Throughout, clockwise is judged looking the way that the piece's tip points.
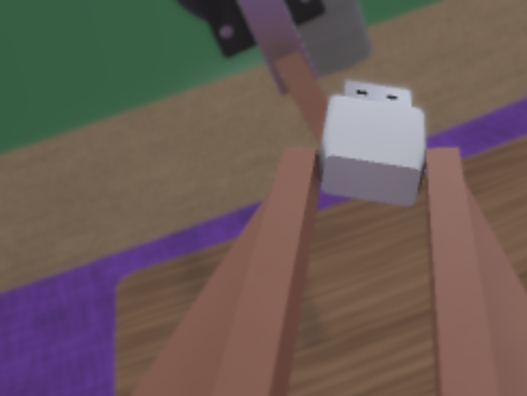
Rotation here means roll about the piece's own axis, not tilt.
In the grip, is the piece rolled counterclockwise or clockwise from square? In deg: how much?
clockwise, 10 degrees
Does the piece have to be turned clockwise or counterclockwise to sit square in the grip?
counterclockwise
